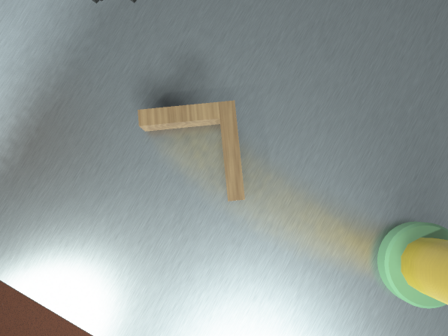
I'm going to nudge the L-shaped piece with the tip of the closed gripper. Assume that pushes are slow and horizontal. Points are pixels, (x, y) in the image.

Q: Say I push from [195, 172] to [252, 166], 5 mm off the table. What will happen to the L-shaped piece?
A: It slides, and turns counterclockwise by about 35° (seen from above).
